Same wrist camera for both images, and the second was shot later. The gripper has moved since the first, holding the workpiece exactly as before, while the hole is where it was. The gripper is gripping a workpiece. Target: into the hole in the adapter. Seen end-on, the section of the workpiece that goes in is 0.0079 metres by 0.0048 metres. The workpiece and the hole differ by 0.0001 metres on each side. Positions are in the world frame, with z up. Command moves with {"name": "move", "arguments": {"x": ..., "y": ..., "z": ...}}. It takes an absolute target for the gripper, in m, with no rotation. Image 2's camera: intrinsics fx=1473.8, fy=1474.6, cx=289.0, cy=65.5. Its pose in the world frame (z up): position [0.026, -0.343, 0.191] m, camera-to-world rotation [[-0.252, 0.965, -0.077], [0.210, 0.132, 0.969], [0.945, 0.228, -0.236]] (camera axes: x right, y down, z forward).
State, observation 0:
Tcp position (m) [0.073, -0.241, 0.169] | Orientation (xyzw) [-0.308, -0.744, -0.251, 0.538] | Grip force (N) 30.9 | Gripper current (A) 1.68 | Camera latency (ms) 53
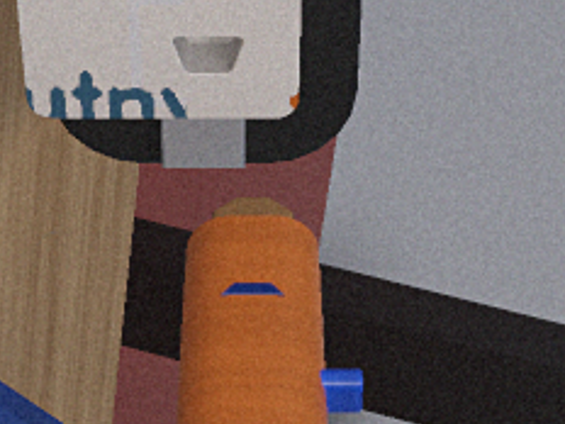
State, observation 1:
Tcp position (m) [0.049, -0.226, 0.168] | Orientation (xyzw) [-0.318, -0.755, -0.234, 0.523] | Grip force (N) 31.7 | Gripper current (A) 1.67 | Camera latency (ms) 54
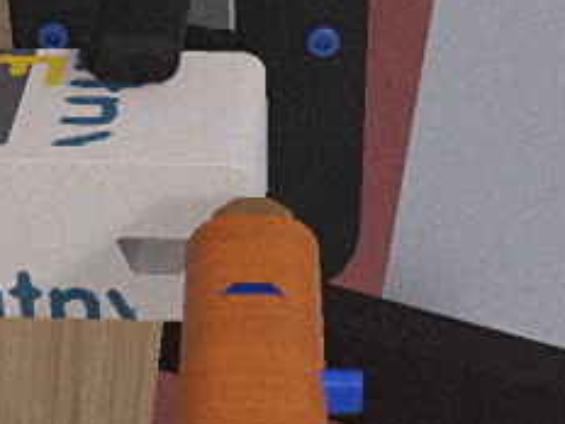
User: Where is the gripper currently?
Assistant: [0.049, -0.226, 0.168]
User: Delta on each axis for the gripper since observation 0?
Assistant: [-0.024, 0.015, -0.001]
